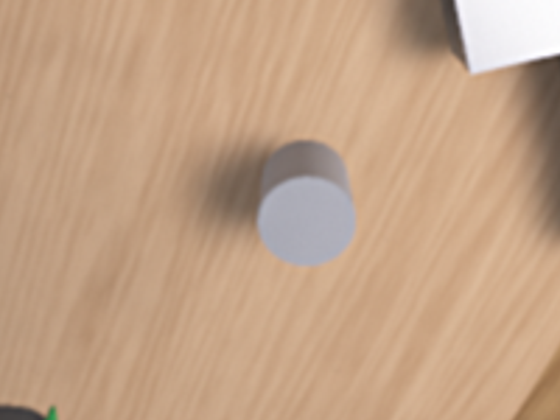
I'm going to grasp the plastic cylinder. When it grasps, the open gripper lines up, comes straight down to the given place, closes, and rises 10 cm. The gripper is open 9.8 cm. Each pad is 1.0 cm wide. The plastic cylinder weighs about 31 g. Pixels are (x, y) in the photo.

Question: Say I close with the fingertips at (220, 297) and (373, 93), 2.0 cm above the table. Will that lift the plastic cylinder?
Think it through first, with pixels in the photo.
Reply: Way in: clear.
The fingers overlap it by 2.0 cm from their tips.
Width at the pads: 3.2 cm
Once gripped, the pads press on it head-on.
Weight: about 31 g
Center of mass: (306, 200), 0.3 cm horizontally from the middle of where it's gripped
The pads can hold that.
Answer: Yes
